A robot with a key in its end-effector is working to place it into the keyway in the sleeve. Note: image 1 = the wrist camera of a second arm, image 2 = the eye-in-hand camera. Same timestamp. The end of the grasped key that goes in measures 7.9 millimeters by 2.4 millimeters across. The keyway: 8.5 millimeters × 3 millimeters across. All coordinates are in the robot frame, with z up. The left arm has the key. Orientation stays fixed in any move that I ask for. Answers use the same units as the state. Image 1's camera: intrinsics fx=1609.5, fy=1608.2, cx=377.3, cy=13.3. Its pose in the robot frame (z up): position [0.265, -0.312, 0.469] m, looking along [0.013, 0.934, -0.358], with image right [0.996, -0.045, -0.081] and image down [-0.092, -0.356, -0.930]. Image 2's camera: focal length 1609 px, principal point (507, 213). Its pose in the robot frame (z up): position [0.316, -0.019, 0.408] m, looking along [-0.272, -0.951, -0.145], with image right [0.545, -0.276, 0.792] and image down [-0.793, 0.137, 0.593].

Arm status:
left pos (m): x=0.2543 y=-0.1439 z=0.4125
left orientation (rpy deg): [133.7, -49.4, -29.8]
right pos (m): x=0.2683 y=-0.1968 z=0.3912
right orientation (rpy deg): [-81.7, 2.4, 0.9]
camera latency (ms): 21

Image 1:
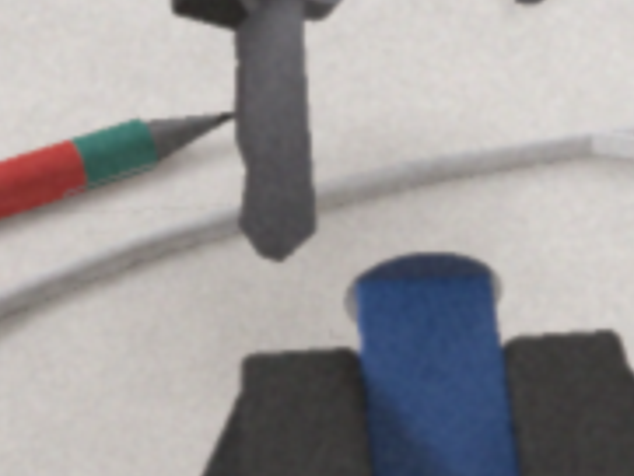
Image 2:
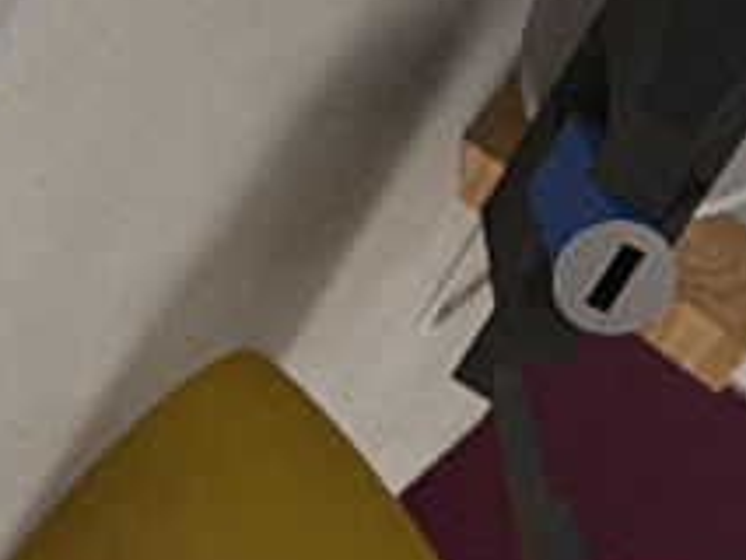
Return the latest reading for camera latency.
21 ms
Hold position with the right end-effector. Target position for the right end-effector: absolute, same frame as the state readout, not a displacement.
x=0.2683 y=-0.1968 z=0.3912
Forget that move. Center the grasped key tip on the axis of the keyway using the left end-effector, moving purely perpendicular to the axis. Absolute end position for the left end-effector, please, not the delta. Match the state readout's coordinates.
x=0.2674 y=-0.1473 z=0.4192
